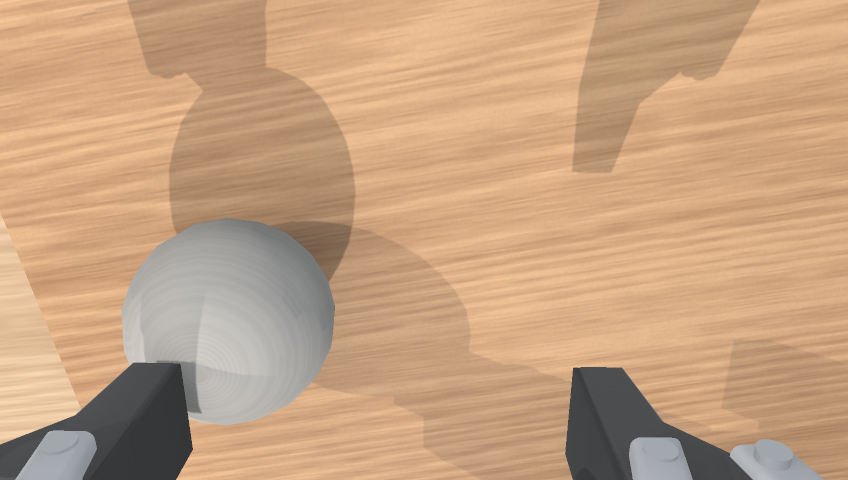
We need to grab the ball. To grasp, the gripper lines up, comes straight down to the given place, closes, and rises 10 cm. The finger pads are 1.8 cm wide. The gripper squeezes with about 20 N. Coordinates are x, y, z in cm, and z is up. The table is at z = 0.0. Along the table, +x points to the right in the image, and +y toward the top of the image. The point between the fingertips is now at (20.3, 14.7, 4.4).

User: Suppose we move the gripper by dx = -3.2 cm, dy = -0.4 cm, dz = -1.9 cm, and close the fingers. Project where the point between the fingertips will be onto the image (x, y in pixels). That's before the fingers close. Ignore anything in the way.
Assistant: (232, 371)

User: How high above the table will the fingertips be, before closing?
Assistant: 2.6 cm

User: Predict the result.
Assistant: It's held firmly, and lifts cleanly.

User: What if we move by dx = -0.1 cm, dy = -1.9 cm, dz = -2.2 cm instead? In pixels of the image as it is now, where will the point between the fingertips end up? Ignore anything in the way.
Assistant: (383, 424)
